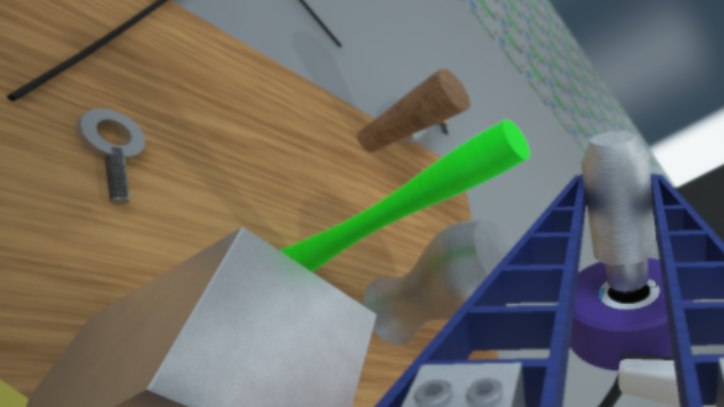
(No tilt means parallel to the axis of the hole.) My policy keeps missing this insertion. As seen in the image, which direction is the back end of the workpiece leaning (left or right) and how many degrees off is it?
Left, 3 degrees

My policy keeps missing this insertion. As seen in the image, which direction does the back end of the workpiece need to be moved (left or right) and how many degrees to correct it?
Right, 3 degrees

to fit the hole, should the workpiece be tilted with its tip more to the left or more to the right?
left

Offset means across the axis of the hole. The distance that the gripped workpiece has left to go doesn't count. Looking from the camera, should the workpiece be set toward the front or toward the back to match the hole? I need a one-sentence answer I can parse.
It should be set toward the front.

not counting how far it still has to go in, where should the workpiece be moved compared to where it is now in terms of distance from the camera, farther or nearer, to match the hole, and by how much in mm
nearer, 2.8 mm

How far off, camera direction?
2.8 mm too far from the camera.
